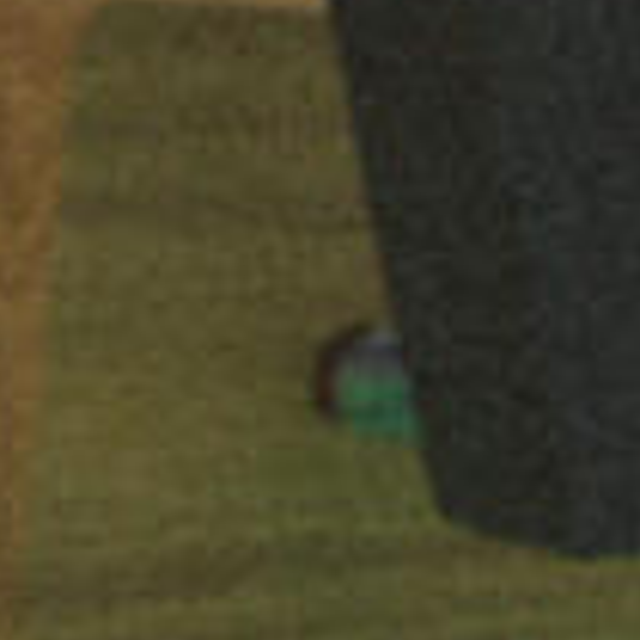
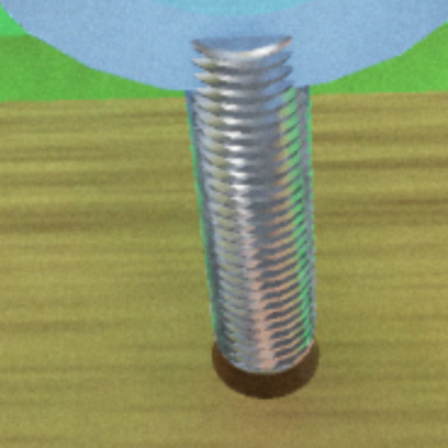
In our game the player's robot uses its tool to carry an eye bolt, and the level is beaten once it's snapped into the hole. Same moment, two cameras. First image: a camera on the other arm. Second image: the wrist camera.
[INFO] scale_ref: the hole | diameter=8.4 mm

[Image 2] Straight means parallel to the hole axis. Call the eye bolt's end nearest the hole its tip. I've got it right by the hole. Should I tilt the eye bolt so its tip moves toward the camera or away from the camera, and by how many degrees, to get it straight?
Tip toward the camera, 7.7°

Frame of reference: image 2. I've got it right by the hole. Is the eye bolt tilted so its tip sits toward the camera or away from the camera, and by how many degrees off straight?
Tip away from the camera, 7.7°

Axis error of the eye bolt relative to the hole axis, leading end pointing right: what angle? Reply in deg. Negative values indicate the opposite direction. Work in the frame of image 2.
1.4

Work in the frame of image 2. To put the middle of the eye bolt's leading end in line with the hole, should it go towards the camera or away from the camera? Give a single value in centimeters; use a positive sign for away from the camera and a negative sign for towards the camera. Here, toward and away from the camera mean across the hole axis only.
0.00

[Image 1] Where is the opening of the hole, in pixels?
(353, 375)

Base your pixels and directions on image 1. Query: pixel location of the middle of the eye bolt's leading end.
(374, 384)

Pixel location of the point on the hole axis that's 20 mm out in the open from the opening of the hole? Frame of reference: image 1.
(517, 441)

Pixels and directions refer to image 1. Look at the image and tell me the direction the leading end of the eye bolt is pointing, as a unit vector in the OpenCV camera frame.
[-0.57, -0.11, 0.82]

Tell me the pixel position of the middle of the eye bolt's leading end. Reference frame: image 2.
(264, 330)

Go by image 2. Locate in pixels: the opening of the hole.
(265, 354)

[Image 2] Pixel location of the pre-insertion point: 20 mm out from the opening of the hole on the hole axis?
(260, 164)

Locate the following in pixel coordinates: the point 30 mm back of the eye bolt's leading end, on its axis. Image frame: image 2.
(245, 61)

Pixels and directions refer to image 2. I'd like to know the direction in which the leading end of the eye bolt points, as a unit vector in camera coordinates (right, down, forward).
[0.07, 0.72, 0.69]

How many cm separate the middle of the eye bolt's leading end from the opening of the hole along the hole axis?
0.27 cm

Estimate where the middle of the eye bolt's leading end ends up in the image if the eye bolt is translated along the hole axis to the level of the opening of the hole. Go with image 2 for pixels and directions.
(265, 353)

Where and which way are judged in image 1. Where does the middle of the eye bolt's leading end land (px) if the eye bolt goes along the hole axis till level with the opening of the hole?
(353, 376)

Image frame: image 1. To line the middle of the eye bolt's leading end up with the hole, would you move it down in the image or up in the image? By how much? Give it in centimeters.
0.00 cm
